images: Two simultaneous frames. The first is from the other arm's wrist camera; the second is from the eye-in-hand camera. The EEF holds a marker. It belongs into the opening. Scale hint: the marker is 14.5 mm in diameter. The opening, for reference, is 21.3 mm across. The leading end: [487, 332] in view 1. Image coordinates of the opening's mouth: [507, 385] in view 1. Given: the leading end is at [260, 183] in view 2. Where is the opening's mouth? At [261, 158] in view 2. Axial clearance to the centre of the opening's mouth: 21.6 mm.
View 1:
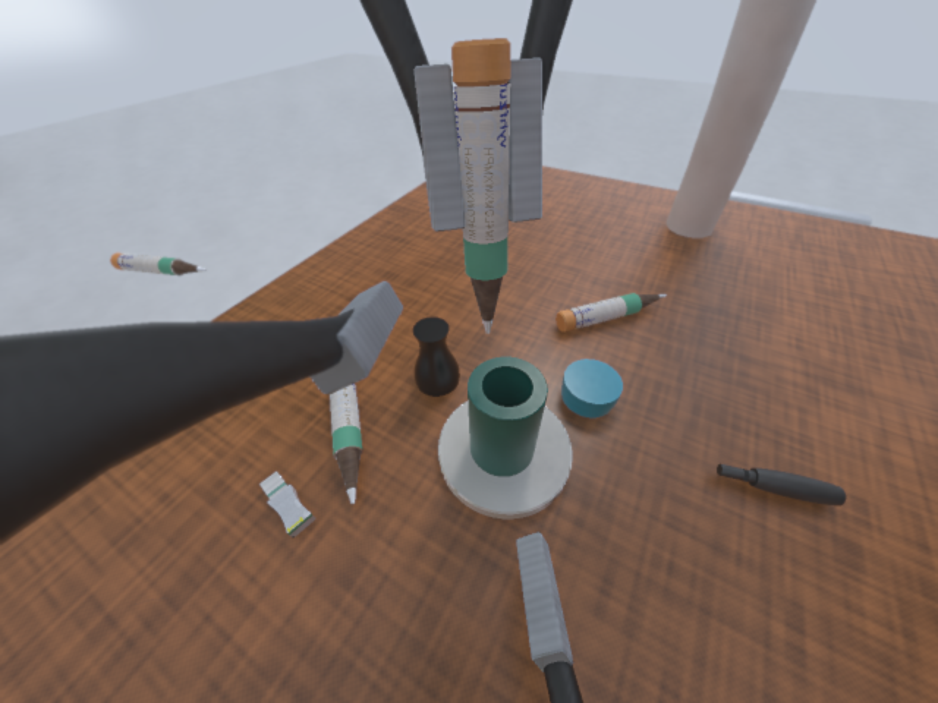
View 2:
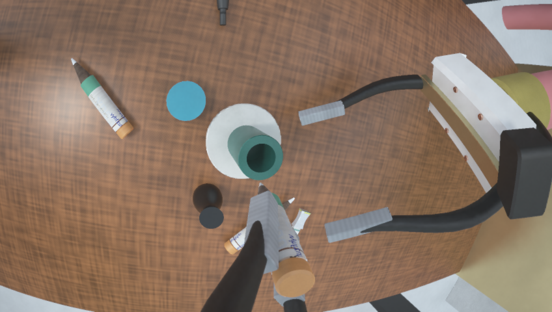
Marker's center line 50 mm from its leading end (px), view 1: [484, 198]
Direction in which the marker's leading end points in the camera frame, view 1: [0.05, 0.78, 0.62]
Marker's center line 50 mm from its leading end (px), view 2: [275, 228]
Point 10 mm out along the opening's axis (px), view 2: [265, 162]
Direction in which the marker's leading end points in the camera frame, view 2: [-0.19, -0.32, 0.93]
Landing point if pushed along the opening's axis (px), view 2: [252, 173]
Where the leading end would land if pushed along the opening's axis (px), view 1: [487, 368]
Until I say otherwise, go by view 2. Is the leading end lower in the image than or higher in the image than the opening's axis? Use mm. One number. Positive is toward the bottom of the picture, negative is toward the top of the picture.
+10.5
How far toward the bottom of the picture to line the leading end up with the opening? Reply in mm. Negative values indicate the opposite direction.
-10.5
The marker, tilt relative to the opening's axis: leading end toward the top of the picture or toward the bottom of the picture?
Up
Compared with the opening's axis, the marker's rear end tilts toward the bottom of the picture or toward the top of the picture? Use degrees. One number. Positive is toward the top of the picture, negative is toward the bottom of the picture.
-4
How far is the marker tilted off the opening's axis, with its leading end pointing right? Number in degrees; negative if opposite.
+8
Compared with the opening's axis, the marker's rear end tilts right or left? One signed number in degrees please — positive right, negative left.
-8
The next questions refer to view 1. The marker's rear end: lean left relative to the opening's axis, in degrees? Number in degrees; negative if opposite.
+3
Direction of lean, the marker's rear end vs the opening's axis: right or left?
Left
